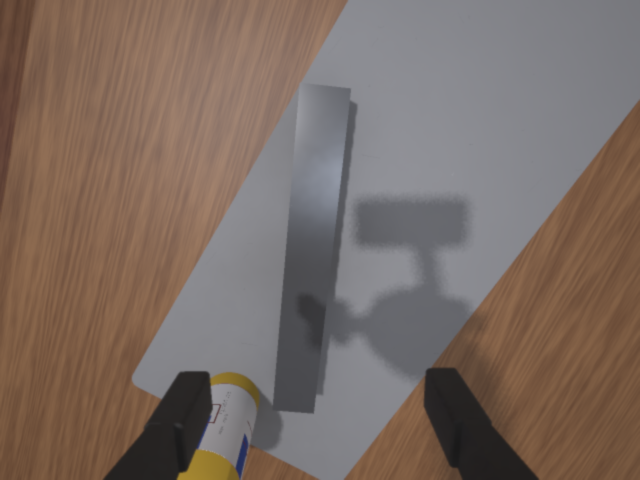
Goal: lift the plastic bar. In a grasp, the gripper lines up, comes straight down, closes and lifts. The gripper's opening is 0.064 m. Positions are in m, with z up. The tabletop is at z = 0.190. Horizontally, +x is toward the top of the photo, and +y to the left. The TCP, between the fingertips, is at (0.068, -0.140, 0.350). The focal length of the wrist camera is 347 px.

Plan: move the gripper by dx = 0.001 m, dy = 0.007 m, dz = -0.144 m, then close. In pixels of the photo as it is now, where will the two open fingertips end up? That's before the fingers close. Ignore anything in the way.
(262, 257) and (352, 256)

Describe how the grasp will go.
It's held firmly, and lifts cleanly.

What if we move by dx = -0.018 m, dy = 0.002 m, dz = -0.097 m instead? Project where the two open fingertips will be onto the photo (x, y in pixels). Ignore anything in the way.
(258, 311) and (367, 310)

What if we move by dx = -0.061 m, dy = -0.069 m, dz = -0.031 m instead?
(405, 469) and (553, 466)
